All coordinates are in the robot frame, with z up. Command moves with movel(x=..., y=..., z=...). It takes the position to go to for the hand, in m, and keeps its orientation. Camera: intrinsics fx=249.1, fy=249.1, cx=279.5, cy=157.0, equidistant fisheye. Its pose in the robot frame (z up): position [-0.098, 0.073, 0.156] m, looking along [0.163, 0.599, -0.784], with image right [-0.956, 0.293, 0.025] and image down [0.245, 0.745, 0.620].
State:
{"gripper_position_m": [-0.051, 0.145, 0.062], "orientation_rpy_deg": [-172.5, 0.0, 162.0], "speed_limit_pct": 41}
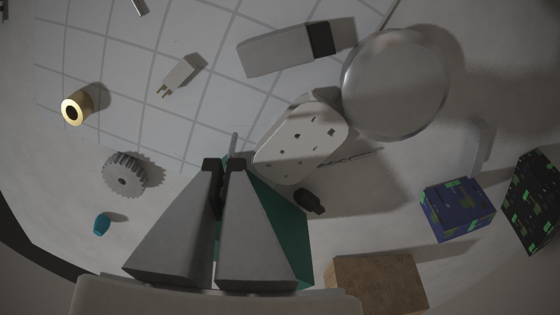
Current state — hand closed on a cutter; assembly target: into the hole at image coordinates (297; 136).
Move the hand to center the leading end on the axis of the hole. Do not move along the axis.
movel(x=-0.086, y=0.167, z=0.062)
